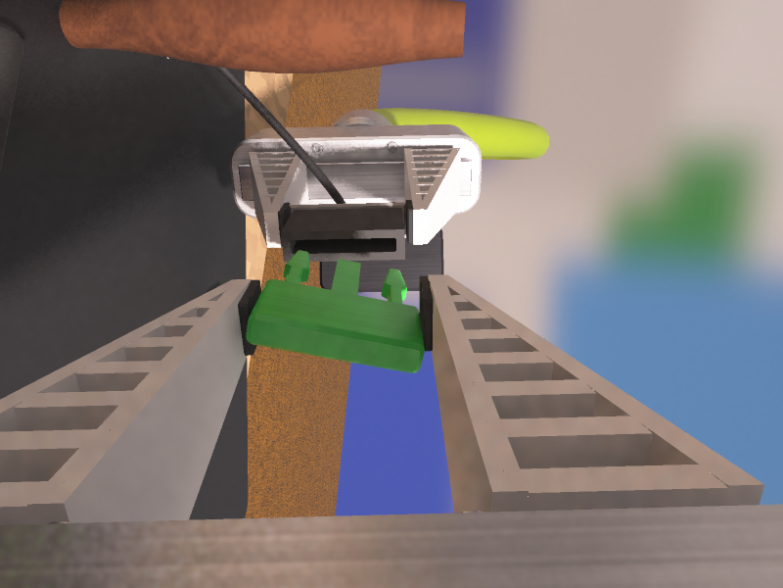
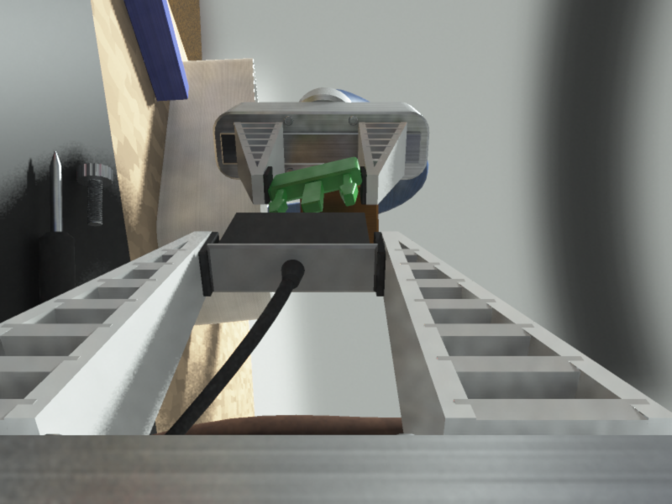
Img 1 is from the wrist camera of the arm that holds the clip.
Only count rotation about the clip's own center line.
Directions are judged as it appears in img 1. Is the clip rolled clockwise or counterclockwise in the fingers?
clockwise
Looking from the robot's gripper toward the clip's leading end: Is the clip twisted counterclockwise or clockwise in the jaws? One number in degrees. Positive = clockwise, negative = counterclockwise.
13.3
